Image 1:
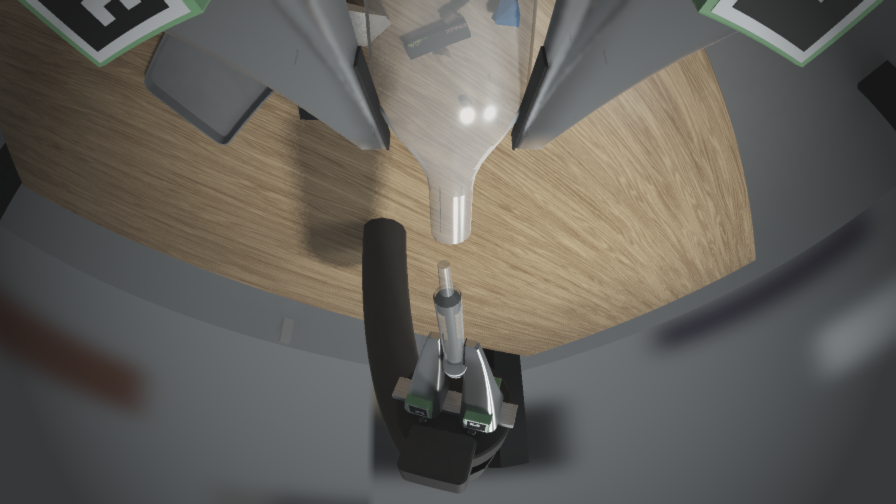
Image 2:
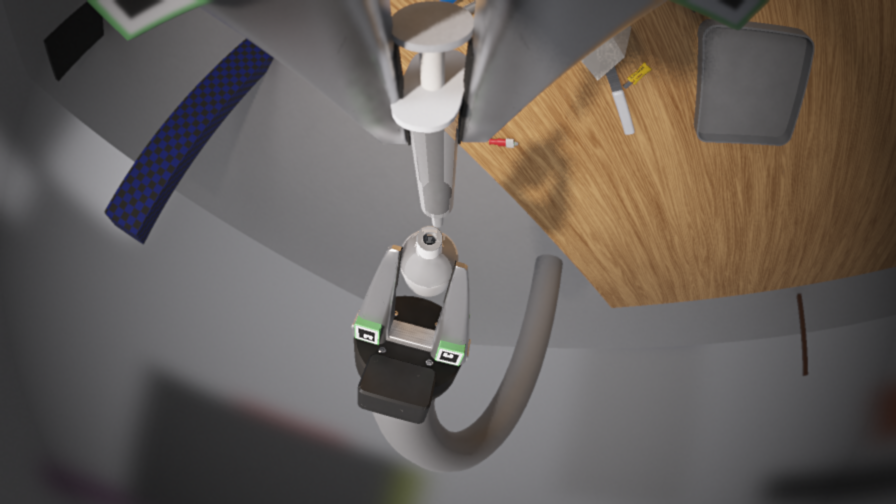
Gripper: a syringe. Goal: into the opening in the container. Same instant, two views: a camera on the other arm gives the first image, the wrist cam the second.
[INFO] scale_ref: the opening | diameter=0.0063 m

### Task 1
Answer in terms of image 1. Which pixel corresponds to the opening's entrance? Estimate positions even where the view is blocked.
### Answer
(450, 231)
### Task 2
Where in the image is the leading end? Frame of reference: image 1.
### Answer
(443, 264)
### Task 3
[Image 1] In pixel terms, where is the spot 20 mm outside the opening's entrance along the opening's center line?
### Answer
(450, 273)
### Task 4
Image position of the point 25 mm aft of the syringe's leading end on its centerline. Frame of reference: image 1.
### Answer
(448, 303)
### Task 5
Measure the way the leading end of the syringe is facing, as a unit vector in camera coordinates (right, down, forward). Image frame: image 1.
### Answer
[-0.06, -0.68, -0.73]
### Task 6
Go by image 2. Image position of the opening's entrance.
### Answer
(429, 238)
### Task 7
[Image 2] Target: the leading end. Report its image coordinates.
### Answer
(437, 222)
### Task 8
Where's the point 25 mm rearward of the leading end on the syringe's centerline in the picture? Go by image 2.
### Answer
(436, 196)
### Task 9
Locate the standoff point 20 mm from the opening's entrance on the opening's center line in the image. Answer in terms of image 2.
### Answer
(430, 225)
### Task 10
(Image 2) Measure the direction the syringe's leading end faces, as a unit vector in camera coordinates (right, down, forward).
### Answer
[-0.02, 0.27, 0.96]
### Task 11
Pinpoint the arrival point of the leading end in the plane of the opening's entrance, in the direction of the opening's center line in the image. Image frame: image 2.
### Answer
(436, 234)
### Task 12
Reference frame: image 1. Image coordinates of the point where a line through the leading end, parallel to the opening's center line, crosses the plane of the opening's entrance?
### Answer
(442, 226)
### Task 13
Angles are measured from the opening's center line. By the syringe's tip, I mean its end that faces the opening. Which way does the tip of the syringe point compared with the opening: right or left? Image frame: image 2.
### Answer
Right
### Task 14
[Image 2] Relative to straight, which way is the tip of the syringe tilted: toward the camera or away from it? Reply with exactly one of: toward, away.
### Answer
toward
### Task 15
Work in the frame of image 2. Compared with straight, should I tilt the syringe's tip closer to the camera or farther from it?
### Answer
Farther from the camera.
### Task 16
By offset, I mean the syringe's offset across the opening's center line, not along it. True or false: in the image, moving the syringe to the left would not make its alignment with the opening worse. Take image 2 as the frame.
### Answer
True
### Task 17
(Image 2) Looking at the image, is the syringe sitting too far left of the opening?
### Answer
No
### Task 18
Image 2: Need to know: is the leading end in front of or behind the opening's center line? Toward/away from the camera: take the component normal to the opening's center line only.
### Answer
behind
